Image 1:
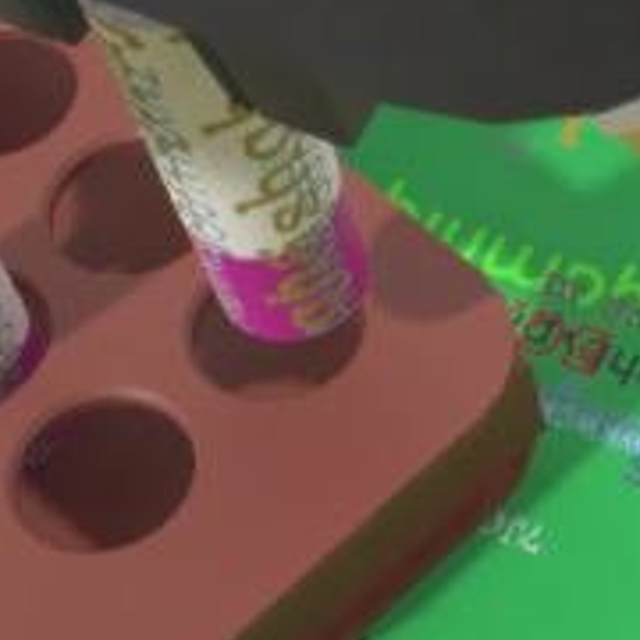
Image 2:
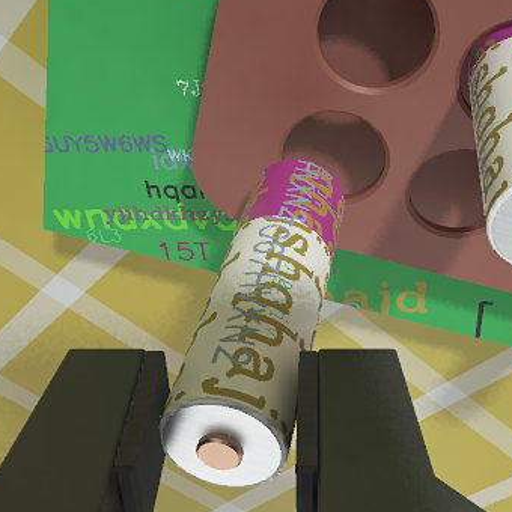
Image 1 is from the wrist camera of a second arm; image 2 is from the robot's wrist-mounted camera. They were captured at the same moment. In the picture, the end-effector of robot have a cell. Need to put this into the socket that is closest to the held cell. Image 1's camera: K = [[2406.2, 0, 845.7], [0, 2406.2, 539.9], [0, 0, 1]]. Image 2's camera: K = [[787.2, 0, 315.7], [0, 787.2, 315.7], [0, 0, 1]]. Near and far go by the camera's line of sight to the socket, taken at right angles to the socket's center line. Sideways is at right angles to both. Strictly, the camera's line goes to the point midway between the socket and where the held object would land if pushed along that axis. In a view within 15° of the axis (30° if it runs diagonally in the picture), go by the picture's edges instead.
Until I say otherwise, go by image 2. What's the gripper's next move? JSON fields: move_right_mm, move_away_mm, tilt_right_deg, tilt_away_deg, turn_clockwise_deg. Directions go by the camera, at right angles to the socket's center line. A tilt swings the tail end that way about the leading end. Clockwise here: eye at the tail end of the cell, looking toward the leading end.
{"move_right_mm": 4.6, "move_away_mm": -0.5, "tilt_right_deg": 5, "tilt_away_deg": 4, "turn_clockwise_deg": 0}
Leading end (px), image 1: (293, 275)
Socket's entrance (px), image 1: (277, 322)
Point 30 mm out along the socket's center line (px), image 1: (201, 130)
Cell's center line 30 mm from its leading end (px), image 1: (222, 97)
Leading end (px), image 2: (298, 199)
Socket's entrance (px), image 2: (333, 160)
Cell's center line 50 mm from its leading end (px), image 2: (221, 447)
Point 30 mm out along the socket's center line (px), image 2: (319, 283)
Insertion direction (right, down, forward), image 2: [0.08, -0.70, 0.71]
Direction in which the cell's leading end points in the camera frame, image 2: [0.15, -0.64, 0.76]
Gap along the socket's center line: 11.0 mm
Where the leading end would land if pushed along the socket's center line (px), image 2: (305, 159)
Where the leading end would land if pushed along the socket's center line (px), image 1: (317, 340)
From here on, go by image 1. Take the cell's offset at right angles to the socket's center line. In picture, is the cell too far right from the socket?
Yes
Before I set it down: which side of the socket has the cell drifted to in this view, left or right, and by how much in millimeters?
Right, 3.0 millimeters
